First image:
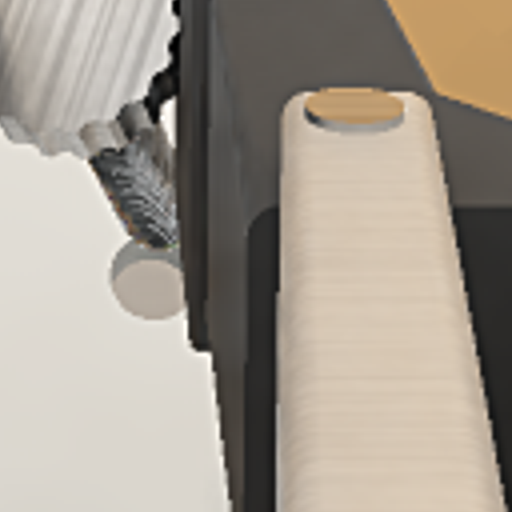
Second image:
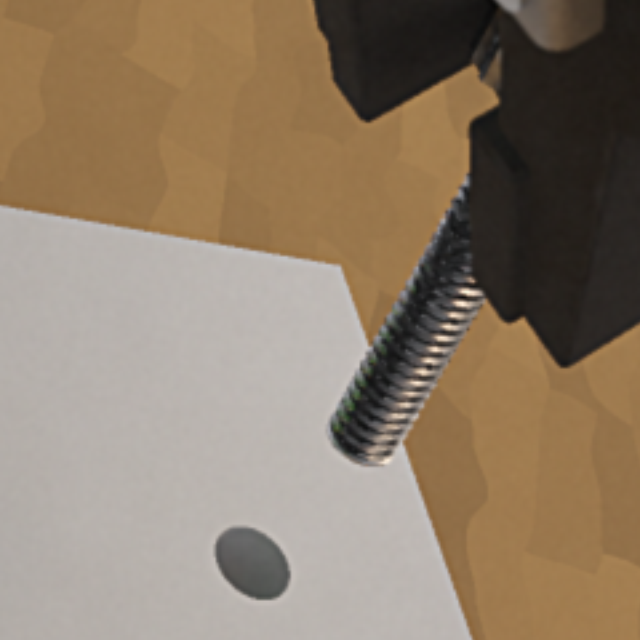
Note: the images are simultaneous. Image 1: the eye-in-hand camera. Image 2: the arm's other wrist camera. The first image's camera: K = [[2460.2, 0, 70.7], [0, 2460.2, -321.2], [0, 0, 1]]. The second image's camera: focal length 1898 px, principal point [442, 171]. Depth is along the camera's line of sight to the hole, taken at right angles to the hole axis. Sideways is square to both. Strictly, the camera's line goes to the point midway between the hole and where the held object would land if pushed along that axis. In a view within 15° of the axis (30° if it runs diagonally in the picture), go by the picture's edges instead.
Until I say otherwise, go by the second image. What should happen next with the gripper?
Swing the held screw's top 10° to the right and 4° nearer to the camera, pivoting on its tip. Then guide it straight in.
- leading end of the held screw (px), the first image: [160, 214]
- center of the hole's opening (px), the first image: [153, 276]
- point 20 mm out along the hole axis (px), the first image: [161, 198]
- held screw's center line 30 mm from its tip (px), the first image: [90, 73]
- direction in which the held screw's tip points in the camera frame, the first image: [0.18, 0.49, 0.85]
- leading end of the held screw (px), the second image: [358, 442]
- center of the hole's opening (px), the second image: [252, 562]
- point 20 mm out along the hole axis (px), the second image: [379, 421]
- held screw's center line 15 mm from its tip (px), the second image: [441, 298]
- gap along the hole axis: 17.3 mm
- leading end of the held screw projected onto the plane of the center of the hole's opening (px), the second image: [249, 563]
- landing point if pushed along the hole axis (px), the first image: [154, 280]
